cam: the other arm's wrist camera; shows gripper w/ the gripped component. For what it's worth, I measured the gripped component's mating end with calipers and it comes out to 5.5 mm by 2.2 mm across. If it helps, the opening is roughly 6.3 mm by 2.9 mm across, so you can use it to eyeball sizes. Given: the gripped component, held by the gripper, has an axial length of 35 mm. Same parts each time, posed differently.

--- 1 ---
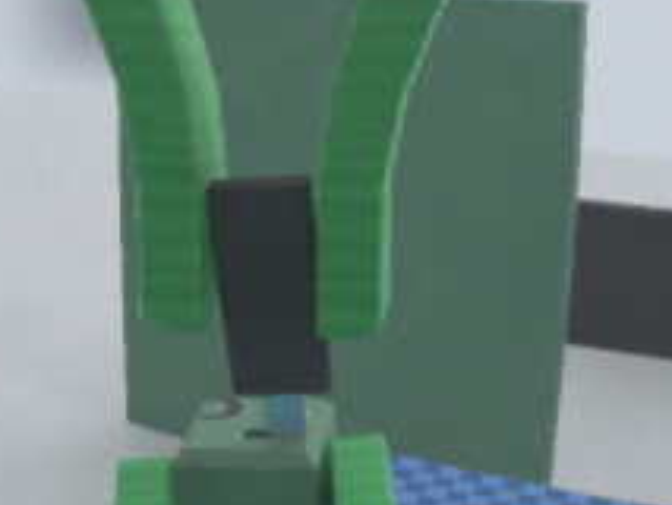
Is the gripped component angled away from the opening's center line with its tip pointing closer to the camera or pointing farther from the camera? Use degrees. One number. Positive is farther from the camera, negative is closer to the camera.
+5.6

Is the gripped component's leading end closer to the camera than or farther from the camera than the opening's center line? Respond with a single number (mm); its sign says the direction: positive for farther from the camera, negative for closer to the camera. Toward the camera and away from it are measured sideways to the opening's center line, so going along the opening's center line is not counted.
-2

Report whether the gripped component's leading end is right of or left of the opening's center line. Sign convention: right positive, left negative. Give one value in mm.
+3

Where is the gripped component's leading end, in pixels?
[289, 437]

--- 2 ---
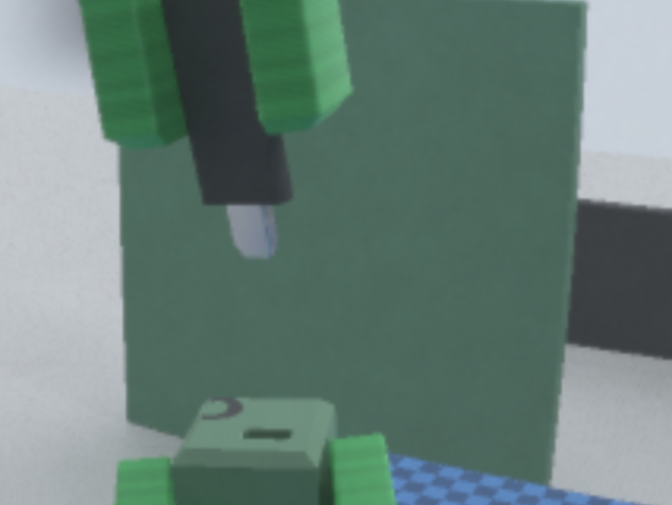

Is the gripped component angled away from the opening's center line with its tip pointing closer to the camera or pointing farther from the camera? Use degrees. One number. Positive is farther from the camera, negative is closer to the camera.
+3.6

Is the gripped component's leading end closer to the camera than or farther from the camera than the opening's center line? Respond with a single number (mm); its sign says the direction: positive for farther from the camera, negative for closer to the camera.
+2

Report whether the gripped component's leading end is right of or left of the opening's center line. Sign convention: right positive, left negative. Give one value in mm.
0

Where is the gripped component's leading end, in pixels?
[259, 255]

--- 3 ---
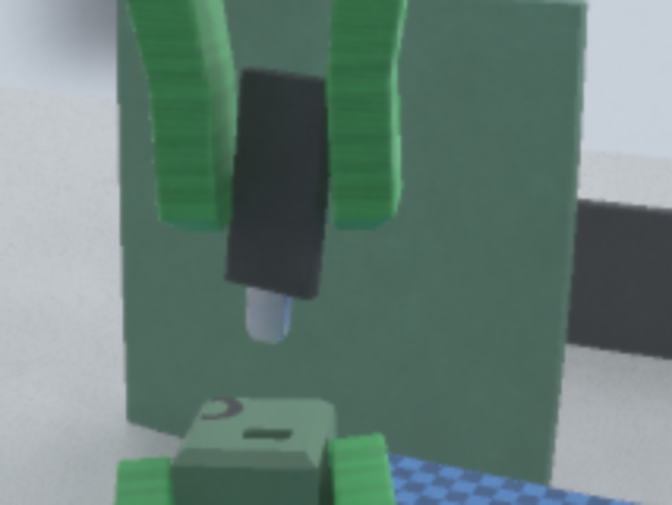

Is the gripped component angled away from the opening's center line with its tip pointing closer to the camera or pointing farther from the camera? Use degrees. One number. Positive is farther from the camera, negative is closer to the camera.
+2.1

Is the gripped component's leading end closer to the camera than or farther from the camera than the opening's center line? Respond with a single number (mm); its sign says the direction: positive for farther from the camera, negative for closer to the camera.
+3

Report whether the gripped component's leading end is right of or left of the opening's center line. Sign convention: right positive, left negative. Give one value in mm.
+1

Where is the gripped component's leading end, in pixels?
[266, 339]

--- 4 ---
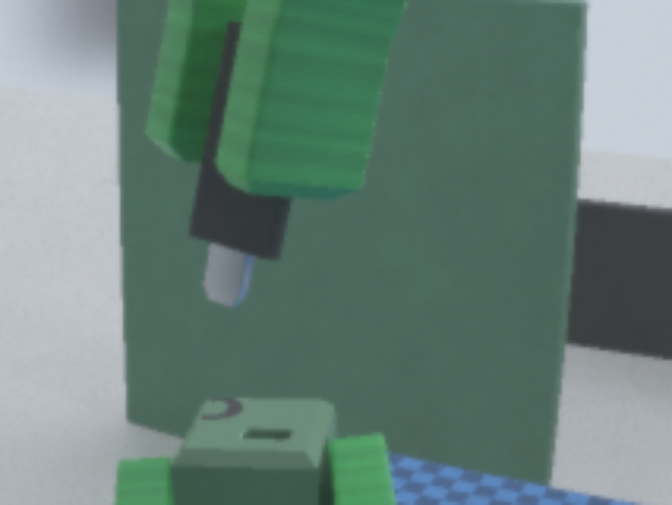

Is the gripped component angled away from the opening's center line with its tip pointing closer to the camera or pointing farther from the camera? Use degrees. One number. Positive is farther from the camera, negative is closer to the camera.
-2.6

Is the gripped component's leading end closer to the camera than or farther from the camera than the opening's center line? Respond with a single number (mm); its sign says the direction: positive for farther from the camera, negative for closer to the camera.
+1

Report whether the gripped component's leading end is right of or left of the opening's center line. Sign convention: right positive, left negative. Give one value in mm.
-4

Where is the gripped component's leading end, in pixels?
[222, 302]

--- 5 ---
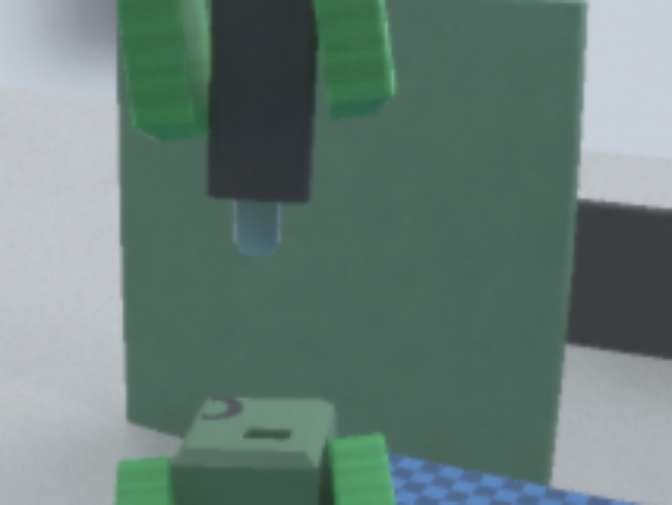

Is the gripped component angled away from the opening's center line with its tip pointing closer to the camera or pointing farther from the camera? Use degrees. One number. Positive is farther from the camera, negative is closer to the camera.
+5.4

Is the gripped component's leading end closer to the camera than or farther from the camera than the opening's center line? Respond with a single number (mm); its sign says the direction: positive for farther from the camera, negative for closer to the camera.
0

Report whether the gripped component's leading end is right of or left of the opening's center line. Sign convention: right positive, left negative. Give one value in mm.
0

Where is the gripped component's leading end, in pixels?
[256, 253]

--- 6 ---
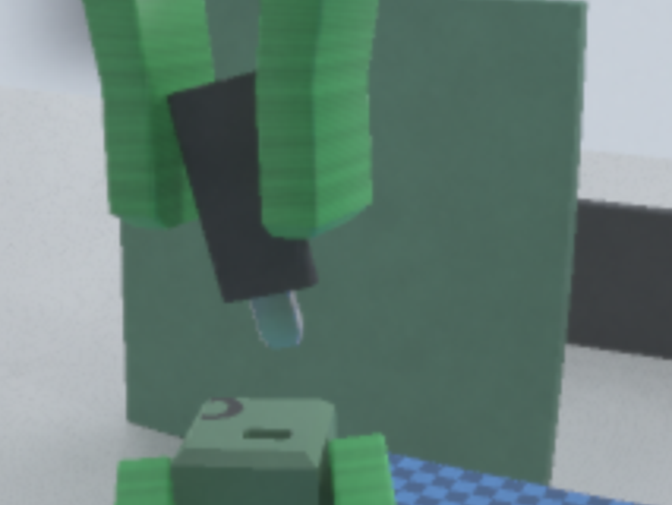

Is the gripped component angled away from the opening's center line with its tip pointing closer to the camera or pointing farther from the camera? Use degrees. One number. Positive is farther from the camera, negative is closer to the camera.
-3.5

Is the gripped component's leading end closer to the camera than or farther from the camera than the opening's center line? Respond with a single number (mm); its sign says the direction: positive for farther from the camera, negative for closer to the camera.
+1

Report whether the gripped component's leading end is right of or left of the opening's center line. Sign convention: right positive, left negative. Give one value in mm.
+3

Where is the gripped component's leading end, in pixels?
[285, 345]

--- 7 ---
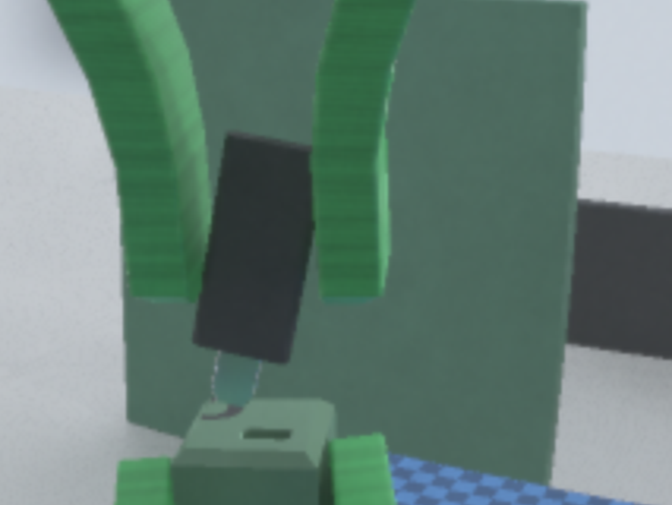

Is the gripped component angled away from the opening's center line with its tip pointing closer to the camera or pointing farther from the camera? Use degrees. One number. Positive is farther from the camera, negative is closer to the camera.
+1.6

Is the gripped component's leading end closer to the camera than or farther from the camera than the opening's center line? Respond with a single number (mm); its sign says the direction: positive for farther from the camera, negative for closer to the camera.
0

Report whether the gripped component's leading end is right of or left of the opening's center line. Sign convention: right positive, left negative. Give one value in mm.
-4

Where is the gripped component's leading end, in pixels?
[231, 402]

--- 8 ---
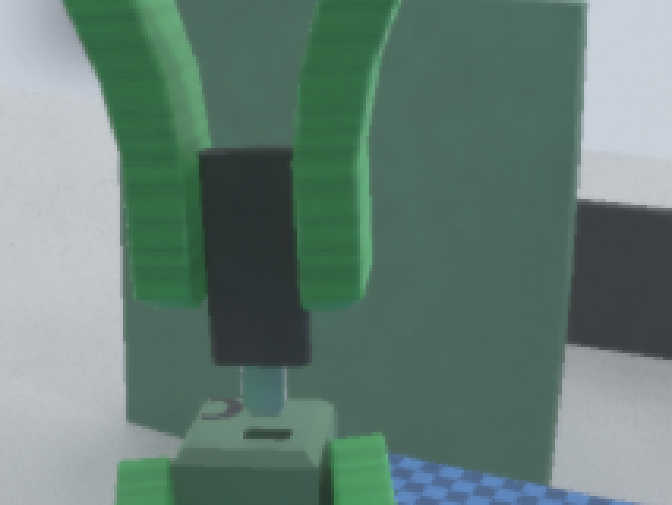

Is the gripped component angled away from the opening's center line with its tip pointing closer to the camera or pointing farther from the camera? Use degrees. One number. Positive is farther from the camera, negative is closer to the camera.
0.0

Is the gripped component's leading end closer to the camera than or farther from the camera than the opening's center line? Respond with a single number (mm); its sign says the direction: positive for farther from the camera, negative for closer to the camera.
0

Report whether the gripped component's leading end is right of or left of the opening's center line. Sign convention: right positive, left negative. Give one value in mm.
0

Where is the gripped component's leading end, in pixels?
[265, 414]
